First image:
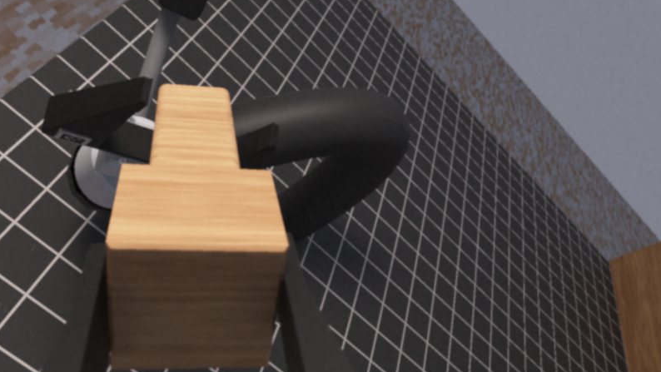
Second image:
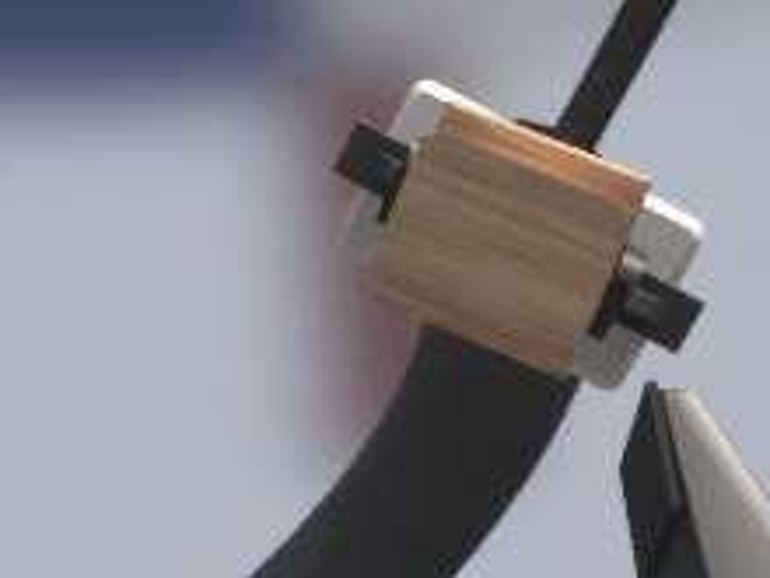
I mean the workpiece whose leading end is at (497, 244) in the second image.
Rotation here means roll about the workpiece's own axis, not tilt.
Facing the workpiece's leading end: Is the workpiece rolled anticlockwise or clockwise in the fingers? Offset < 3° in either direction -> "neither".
anticlockwise
